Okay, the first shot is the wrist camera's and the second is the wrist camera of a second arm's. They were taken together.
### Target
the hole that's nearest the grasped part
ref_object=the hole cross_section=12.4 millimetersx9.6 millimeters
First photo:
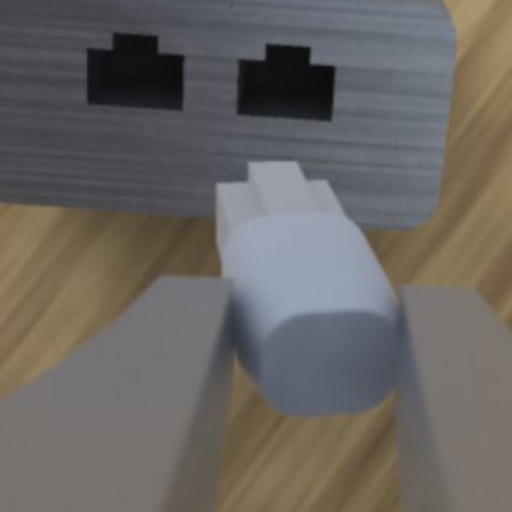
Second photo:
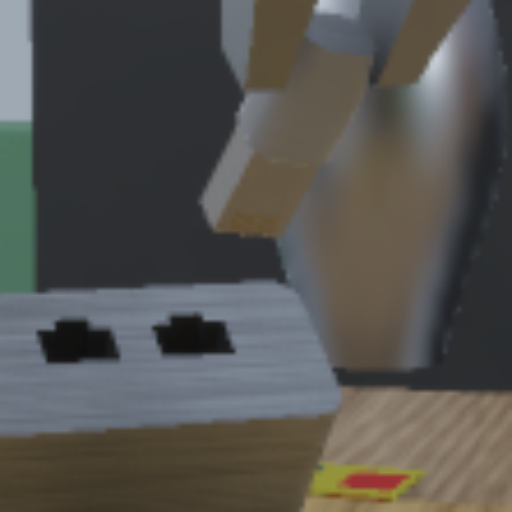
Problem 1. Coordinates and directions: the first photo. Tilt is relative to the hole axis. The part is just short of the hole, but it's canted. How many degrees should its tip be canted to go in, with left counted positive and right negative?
-11°
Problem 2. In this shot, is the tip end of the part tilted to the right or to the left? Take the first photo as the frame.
It's tilted to the left.
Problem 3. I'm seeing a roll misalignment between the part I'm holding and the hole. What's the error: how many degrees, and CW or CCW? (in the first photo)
2° CCW
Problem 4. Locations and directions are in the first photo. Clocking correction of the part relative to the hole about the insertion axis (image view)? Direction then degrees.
CW 2 deg
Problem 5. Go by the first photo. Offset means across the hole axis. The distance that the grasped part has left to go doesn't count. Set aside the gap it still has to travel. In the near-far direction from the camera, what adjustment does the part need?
Move it nearer the camera.
